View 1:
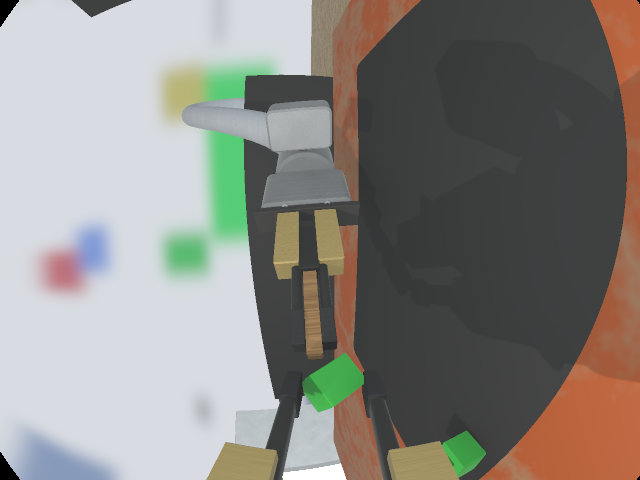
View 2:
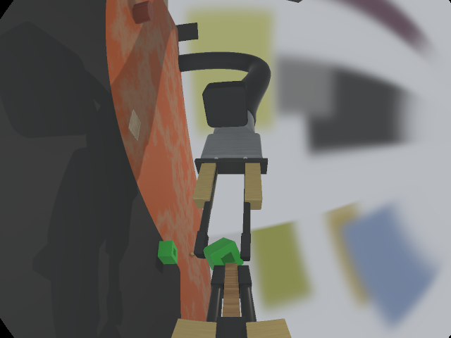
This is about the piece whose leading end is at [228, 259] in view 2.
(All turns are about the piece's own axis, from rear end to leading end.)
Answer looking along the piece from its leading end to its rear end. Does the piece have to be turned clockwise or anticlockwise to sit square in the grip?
clockwise
